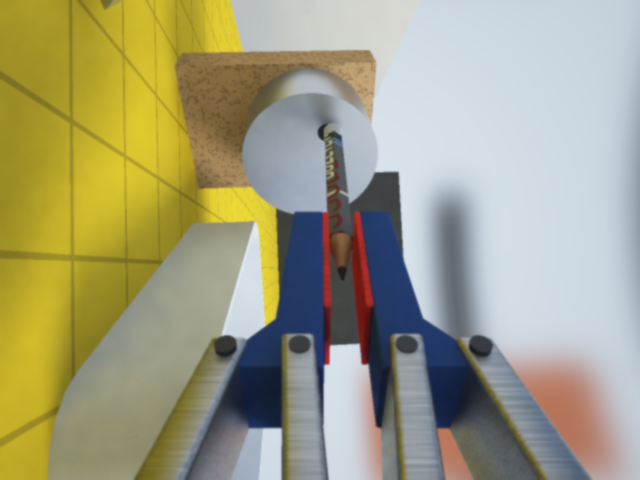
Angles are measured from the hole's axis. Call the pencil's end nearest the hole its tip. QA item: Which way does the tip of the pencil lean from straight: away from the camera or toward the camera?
The tip leans 5° away from the camera.
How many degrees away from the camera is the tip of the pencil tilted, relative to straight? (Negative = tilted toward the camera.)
5°
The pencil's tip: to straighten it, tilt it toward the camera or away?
Toward, by 5°.
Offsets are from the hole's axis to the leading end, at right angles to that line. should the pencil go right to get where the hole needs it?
no
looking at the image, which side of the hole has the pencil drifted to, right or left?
right
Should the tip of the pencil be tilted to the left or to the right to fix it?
The tip should be tilted to the left.
